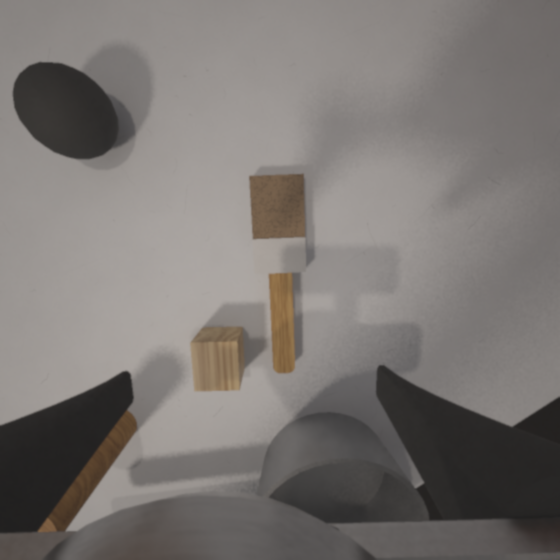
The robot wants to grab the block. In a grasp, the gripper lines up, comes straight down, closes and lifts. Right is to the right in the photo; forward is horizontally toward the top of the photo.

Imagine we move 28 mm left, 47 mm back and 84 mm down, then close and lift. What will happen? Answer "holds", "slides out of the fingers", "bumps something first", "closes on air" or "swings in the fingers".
holds

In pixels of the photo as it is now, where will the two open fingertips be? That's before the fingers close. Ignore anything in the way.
[160, 379] and [293, 376]

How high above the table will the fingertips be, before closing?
27 mm

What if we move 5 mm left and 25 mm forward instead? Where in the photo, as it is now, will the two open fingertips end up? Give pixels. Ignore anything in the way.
[113, 328] and [367, 322]

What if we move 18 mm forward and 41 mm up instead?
[35, 412] and [442, 402]

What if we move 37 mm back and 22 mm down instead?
[162, 427] and [356, 423]

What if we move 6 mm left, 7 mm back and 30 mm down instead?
[152, 365] and [342, 361]
